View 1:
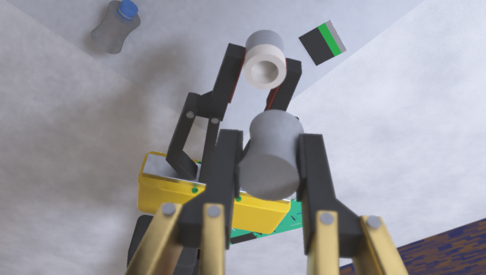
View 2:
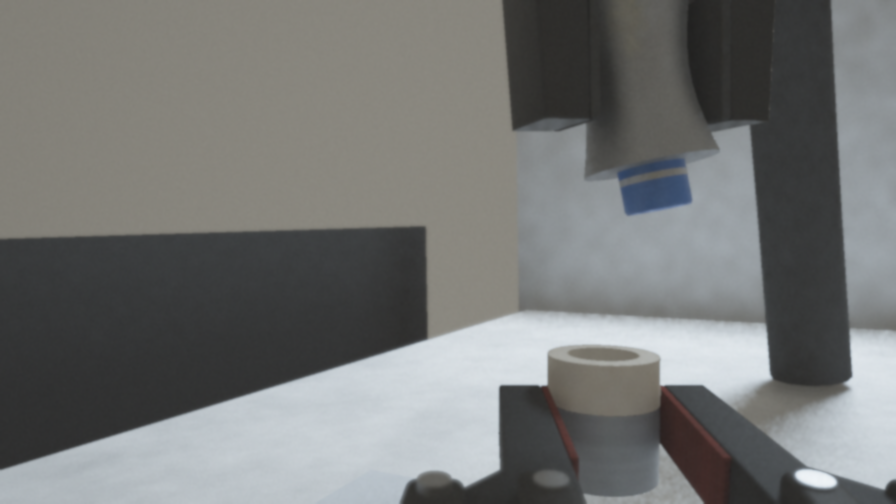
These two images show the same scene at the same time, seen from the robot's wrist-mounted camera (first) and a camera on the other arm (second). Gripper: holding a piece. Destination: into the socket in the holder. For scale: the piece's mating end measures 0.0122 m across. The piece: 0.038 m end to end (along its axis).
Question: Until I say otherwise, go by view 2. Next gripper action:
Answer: Tilt the piece's tail end 11.1° right, pivoting on its leading end. Shift the piece 10 mm left and 4 mm to the far side. Then slide it straight in.
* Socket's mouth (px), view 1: (264, 72)
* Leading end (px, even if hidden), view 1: (278, 122)
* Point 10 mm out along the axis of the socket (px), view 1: (264, 84)
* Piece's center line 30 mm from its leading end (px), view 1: (269, 165)
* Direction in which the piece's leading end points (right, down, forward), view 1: [0.20, -0.60, 0.77]
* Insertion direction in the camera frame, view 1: [0.04, -0.71, 0.71]
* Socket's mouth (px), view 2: (602, 354)
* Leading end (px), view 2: (658, 209)
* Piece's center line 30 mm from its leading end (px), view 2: (628, 50)
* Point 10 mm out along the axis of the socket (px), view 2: (603, 303)
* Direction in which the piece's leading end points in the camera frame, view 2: [0.18, 0.98, -0.03]
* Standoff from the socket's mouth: 28 mm
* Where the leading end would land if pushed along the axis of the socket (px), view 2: (656, 360)
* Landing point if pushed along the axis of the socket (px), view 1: (276, 86)
